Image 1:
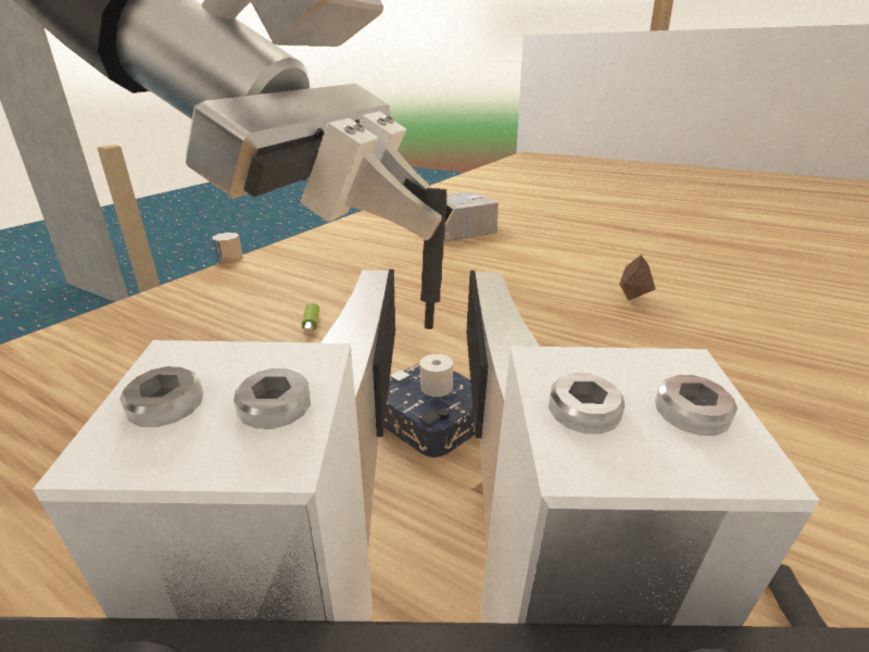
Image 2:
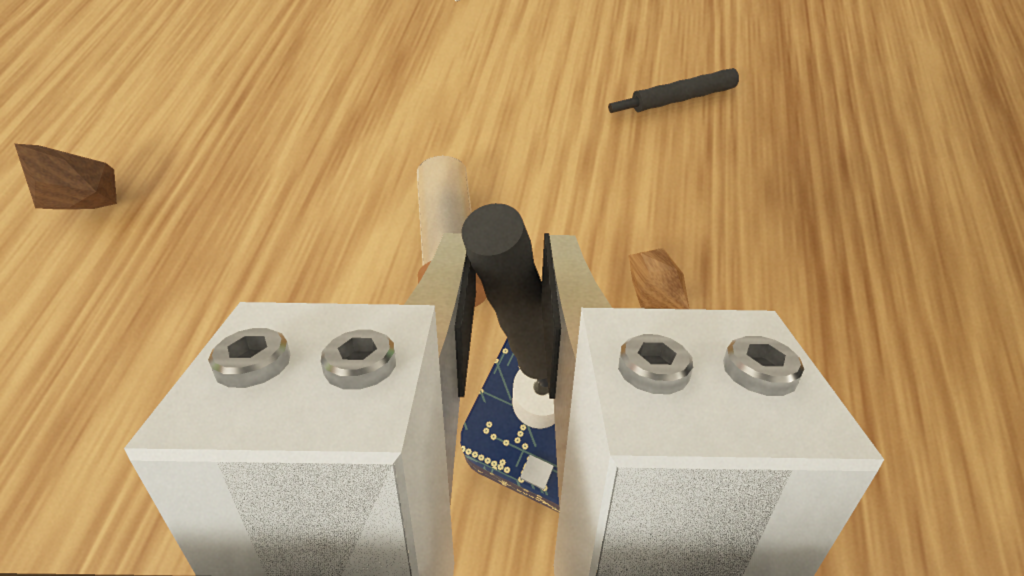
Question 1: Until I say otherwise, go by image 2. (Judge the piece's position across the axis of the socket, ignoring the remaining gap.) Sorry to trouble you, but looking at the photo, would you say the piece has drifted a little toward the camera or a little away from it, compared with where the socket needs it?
toward

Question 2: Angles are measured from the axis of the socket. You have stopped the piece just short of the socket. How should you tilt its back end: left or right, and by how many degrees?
Right, 11°

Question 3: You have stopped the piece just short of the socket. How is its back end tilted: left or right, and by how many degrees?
Left, 11°
